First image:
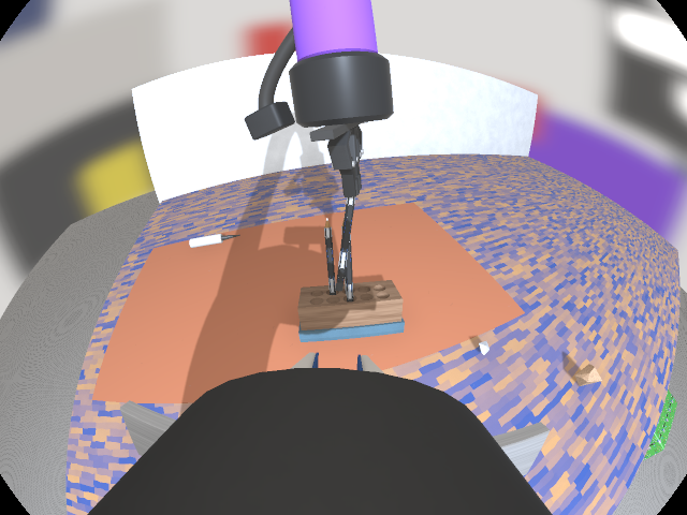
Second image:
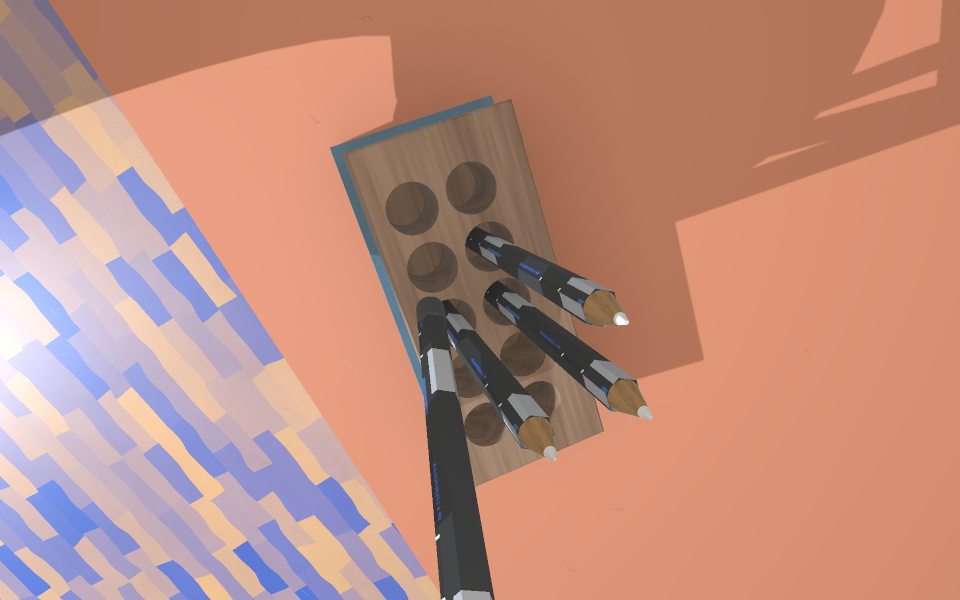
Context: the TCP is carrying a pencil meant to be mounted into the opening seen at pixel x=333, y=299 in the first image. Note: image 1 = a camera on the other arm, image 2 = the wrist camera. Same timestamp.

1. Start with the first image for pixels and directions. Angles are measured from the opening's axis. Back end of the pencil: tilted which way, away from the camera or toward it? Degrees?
Toward the camera, 9°
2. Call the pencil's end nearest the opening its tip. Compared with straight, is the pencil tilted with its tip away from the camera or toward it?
It's tilted with its tip away from the camera.
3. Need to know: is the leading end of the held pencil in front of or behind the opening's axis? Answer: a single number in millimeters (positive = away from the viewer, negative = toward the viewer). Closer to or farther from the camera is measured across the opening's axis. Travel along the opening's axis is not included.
-5.9
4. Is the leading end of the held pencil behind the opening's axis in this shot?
no
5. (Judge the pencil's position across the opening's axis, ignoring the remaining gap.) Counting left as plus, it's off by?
-7.0 mm
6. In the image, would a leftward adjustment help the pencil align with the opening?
Yes
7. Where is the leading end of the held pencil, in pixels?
[339, 289]
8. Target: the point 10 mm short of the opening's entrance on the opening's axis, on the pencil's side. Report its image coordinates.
[332, 292]
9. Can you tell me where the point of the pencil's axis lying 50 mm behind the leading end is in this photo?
[344, 248]
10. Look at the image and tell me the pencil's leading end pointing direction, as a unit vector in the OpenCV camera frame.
[-0.11, 0.87, 0.49]
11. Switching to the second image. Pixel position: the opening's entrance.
[432, 267]
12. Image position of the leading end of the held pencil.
[429, 307]
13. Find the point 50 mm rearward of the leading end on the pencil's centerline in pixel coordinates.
[443, 412]
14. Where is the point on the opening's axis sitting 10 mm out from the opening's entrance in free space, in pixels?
[438, 273]
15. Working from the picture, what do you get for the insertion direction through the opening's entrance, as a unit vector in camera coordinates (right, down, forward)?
[-0.24, -0.23, 0.94]
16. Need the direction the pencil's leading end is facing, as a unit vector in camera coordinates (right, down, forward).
[-0.13, -0.42, 0.90]
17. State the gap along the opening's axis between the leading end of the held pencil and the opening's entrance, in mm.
15.3 mm
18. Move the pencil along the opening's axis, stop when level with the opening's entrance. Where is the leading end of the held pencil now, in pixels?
[421, 295]
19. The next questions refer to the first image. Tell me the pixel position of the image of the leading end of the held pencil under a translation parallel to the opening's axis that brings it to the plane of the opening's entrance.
[339, 302]
